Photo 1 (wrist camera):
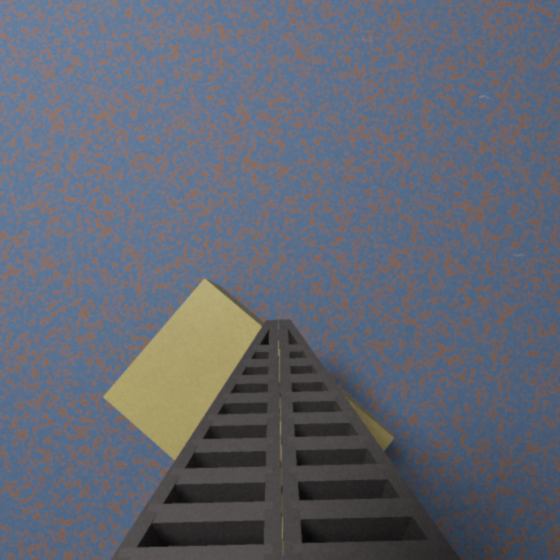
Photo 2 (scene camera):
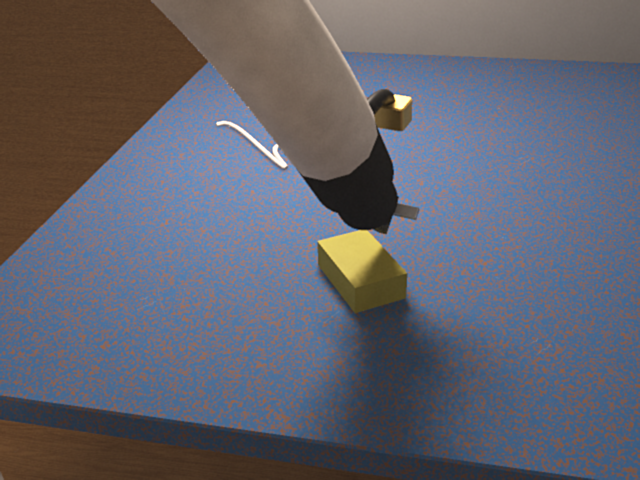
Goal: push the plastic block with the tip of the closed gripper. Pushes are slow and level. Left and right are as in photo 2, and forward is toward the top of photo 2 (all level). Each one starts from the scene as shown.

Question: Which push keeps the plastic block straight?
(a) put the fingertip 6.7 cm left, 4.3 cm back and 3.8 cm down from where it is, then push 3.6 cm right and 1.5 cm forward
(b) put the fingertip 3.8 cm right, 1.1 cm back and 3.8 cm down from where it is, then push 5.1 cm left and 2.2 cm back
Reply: (a)

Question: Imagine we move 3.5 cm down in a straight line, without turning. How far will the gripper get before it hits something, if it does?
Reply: About 1.3 cm

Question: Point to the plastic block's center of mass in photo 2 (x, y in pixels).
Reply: (360, 268)

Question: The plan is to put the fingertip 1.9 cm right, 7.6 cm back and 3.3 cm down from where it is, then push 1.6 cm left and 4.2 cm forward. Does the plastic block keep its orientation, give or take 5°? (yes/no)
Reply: no

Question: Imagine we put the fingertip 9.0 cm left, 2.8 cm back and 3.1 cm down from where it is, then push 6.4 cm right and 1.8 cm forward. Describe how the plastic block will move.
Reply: It slides, and turns clockwise by about 25° (seen from above).

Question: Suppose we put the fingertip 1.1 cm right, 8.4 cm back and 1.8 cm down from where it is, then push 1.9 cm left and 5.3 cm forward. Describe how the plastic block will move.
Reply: It slides, and turns counterclockwise by about 10° (seen from above).
